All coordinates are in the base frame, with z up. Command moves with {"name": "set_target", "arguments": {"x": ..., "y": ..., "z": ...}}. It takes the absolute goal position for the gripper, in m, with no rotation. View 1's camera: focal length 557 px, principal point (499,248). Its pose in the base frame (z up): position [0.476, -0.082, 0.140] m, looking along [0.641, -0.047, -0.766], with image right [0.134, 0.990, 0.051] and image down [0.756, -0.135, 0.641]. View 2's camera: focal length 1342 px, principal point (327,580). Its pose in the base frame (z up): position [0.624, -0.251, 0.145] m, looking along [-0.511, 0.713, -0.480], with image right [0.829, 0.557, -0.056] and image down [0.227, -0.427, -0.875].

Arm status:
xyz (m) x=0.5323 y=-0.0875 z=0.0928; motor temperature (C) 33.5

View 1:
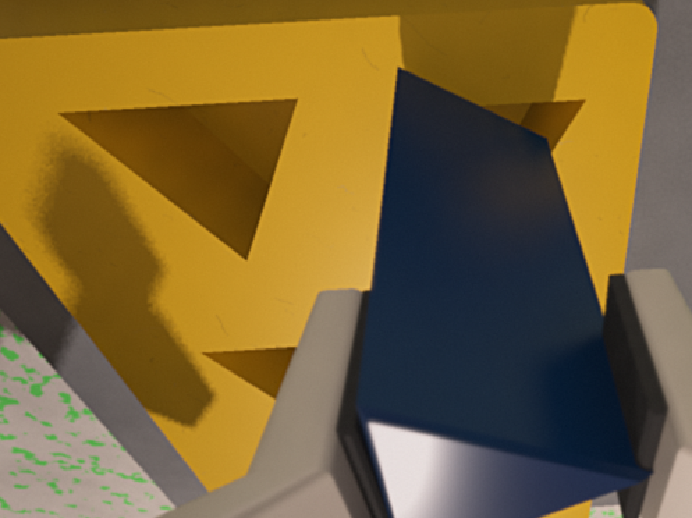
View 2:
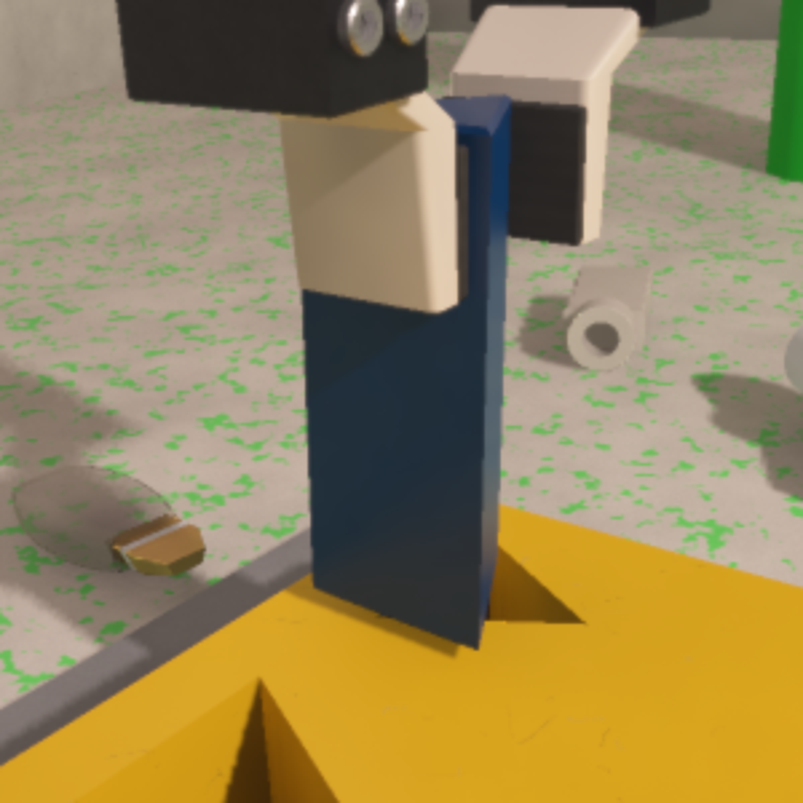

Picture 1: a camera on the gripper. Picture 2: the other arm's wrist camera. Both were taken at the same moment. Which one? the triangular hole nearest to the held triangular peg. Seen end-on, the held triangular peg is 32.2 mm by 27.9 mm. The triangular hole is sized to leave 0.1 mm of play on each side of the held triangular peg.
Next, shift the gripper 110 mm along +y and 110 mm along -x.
{"name": "set_target", "arguments": {"x": 0.4223, "y": 0.0225, "z": 0.0928}}
